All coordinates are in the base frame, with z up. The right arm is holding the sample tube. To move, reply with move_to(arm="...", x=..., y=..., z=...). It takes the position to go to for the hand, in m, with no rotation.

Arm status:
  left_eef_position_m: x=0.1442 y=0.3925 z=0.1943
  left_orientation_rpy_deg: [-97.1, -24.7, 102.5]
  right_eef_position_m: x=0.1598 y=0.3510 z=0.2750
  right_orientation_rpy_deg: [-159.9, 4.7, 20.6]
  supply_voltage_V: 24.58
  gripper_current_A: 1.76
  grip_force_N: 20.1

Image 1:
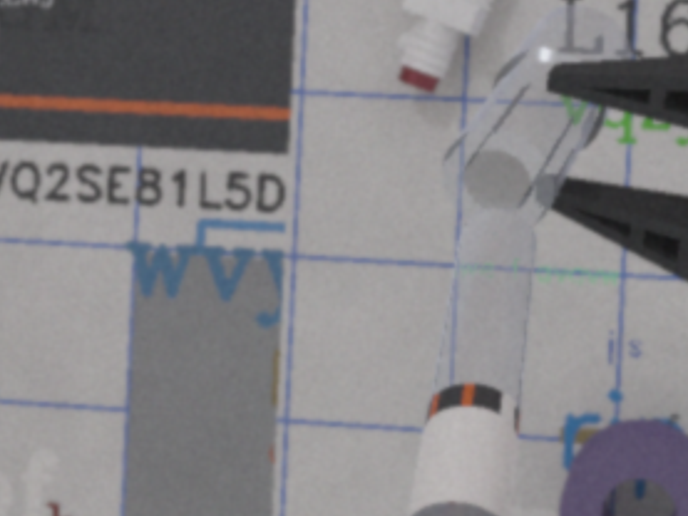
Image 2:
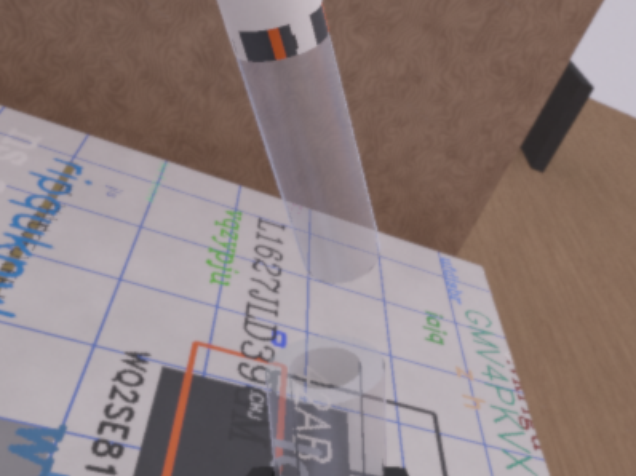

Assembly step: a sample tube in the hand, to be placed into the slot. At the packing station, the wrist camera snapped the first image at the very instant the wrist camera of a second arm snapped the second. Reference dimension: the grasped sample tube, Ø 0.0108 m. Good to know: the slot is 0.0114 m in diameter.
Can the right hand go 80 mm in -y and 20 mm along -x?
move_to(arm="right", x=0.1398, y=0.2710, z=0.2750)
